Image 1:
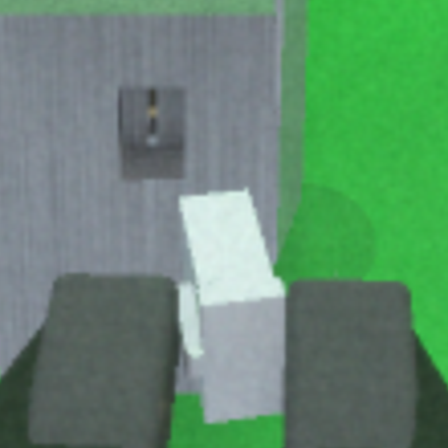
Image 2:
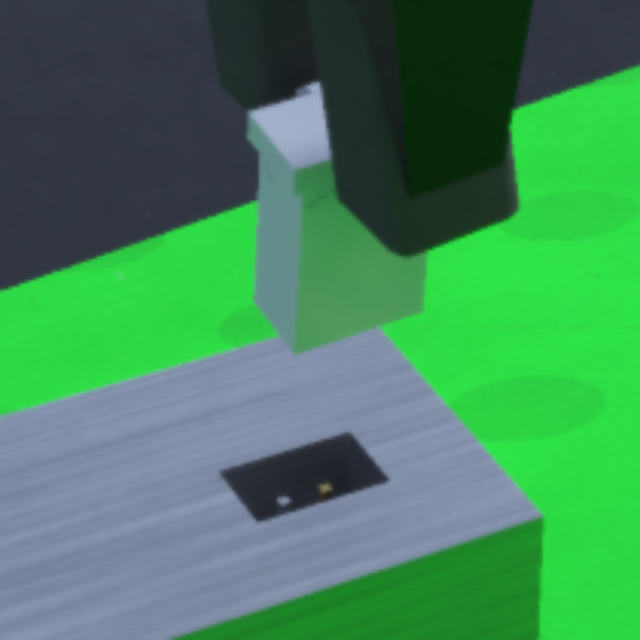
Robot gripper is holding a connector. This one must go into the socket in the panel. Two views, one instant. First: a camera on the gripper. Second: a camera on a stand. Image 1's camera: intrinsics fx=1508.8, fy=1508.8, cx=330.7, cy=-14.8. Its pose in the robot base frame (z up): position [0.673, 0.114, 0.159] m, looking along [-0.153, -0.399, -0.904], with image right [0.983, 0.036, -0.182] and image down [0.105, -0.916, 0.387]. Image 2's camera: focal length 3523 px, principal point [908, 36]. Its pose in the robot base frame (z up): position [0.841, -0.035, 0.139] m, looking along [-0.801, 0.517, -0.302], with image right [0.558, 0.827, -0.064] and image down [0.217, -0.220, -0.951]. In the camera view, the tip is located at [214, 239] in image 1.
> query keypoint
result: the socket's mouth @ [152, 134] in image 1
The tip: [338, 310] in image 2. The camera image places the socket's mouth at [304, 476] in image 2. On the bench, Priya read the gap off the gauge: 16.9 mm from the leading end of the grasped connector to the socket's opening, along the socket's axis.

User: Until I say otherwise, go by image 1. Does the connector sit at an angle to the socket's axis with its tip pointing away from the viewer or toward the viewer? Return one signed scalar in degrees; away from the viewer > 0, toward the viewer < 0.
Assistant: -1

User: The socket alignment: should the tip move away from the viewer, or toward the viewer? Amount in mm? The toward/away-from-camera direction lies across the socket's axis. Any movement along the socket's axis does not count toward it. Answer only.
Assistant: Toward, 0.2 mm

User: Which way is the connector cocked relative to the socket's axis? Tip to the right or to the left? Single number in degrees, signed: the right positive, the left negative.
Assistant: -7

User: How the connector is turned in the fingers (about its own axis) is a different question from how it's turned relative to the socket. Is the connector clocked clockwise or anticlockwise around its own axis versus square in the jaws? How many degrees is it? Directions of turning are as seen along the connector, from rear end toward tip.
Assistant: Anticlockwise, 2 degrees
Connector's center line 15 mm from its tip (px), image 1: [243, 355]
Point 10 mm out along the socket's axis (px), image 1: [149, 192]
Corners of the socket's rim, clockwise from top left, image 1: [117, 87], [185, 87], [186, 179], [119, 180]
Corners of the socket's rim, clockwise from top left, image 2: [218, 471], [349, 431], [390, 481], [257, 523]
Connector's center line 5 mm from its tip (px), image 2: [342, 250]
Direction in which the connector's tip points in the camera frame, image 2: [-0.14, 0.79, 0.59]
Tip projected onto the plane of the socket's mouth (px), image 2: [337, 522]
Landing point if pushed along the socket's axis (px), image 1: [211, 136]

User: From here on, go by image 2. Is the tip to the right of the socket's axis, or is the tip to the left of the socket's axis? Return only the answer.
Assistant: Right

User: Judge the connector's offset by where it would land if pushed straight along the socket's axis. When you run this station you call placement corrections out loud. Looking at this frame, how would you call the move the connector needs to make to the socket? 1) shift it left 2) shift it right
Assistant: 1

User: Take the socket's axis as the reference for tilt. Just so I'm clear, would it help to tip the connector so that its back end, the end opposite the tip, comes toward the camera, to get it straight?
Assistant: No

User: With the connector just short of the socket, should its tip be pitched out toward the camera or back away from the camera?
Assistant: Out toward the camera
